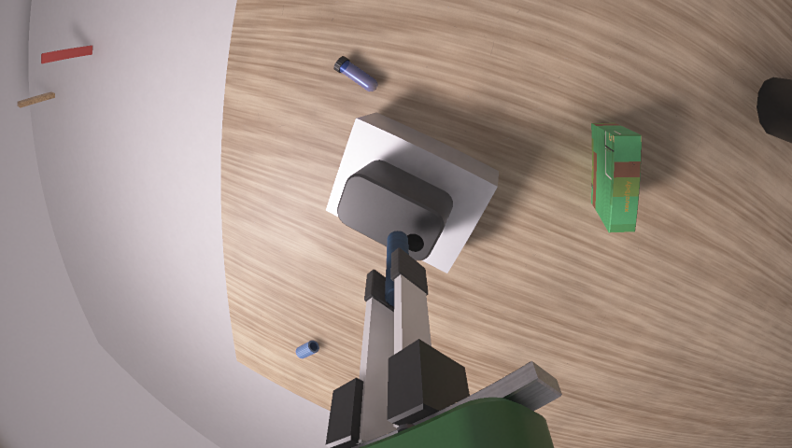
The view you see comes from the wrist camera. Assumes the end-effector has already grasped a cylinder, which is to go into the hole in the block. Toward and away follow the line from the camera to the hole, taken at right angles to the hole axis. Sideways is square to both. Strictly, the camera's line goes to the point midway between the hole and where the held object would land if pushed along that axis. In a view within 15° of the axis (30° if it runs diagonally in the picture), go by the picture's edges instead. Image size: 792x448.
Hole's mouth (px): (414, 242)
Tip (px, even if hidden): (397, 239)
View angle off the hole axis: 31°
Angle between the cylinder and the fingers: 0°
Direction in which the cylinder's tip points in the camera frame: [0.00, -0.49, 0.87]
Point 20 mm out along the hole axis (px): (405, 258)
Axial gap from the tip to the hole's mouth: 11.0 mm
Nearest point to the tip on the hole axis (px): (409, 251)
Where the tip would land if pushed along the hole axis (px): (403, 231)
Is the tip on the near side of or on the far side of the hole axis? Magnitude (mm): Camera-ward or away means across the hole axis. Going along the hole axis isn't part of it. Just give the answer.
2.9 mm to the near side
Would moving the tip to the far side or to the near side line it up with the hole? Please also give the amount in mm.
2.9 mm to the far side
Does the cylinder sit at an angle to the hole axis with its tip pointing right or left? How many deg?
18° left
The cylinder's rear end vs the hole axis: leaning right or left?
Right
